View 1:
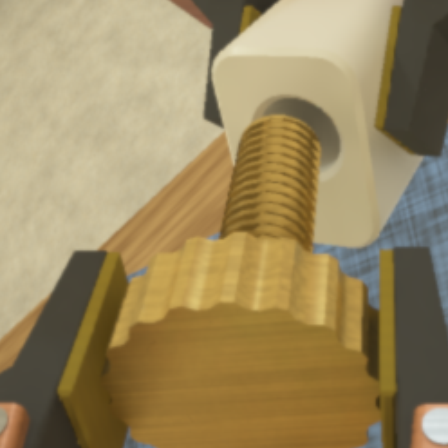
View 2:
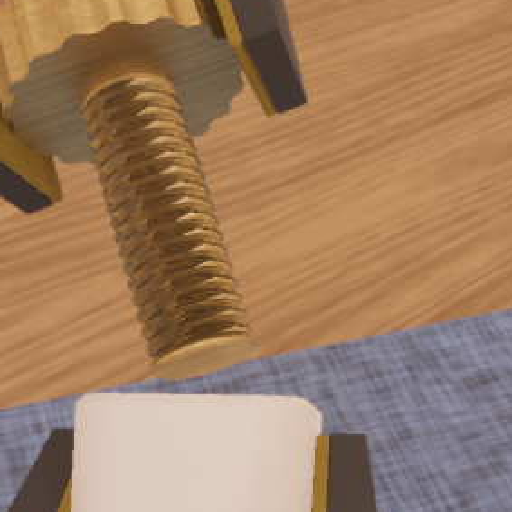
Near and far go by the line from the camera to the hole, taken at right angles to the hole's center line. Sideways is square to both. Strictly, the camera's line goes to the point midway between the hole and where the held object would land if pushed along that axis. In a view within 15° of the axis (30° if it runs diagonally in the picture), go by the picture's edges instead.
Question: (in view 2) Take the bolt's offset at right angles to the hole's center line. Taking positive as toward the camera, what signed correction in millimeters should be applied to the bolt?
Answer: -1.7 mm

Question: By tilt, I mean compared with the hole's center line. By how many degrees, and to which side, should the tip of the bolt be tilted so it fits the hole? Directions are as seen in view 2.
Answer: 17° to the left

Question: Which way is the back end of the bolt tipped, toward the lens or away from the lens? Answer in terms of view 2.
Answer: Away from the lens
